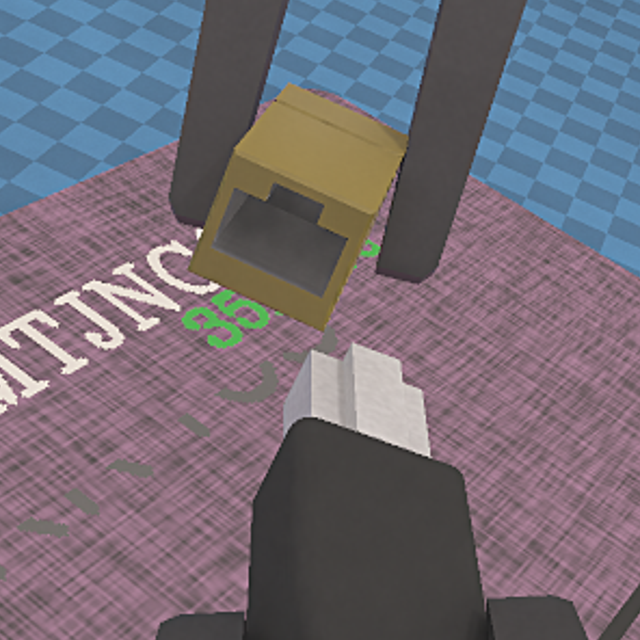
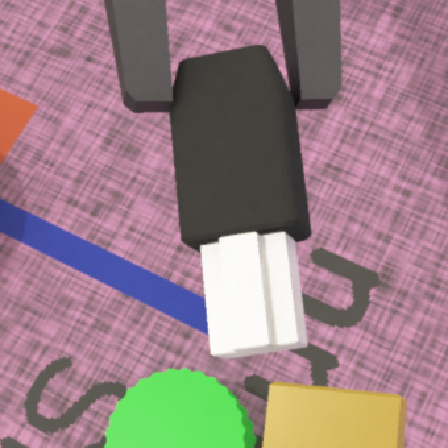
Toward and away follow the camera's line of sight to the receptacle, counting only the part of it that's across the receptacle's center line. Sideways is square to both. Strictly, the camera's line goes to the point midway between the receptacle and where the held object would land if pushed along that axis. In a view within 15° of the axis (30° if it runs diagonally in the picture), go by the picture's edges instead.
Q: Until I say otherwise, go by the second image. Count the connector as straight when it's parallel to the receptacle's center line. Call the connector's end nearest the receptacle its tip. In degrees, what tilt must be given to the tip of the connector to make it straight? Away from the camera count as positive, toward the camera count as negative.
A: +2.1°
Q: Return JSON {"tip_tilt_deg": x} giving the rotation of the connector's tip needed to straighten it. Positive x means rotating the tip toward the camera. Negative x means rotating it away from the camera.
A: {"tip_tilt_deg": -2.1}
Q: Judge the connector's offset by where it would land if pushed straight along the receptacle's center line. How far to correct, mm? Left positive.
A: -11 mm
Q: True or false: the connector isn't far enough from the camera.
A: False
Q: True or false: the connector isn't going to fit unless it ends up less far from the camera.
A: True
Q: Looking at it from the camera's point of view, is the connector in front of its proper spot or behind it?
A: behind
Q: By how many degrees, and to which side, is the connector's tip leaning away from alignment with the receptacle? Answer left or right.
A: 13.3 degrees, right
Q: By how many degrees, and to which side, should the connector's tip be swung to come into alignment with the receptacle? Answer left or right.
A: 13.3 degrees, left
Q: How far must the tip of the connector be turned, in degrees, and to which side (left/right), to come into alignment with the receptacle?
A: 13.3 degrees, left
